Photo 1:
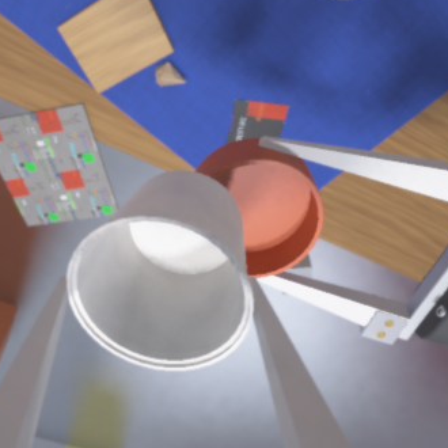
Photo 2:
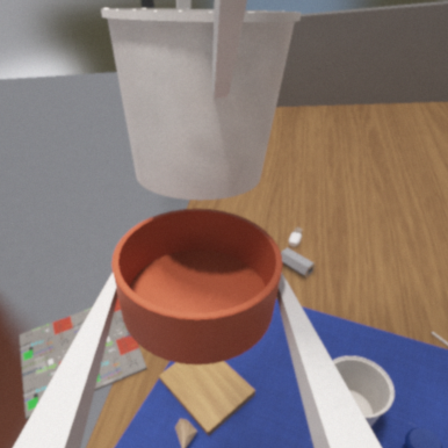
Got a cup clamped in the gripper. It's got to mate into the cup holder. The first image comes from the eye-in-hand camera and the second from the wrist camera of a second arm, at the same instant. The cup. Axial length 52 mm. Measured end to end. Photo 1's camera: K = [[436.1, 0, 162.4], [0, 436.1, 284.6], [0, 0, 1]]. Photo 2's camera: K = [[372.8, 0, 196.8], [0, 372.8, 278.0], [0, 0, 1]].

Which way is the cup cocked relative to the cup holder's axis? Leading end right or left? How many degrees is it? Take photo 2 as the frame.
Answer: 0.8° left
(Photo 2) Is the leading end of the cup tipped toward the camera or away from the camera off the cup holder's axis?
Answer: toward
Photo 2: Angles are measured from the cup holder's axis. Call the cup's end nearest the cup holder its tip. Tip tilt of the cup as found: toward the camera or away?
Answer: As found, the tip is tilted 7.0° toward the camera.
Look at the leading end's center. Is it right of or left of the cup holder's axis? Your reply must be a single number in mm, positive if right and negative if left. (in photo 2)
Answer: 0.4
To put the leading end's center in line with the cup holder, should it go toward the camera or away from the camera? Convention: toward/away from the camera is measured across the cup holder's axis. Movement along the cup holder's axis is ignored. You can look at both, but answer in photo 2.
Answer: toward
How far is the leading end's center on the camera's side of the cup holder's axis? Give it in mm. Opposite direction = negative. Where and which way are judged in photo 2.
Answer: -30.7
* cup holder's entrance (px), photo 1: (252, 224)
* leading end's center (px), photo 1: (184, 226)
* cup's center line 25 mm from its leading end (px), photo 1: (172, 258)
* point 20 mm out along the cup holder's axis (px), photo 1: (256, 249)
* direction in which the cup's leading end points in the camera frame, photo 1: [0.21, -0.57, 0.79]
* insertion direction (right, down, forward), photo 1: [0.09, -0.61, 0.79]
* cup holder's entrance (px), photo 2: (197, 254)
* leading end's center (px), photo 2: (198, 174)
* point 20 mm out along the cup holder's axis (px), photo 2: (197, 206)
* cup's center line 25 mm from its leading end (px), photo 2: (199, 105)
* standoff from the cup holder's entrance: 15.2 mm
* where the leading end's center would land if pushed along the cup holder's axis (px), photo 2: (198, 207)
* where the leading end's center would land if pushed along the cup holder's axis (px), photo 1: (185, 209)
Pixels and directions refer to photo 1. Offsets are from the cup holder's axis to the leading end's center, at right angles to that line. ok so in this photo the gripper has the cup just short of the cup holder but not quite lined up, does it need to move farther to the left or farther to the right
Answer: farther to the right
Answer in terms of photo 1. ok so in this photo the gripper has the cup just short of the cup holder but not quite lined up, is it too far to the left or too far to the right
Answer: too far to the left
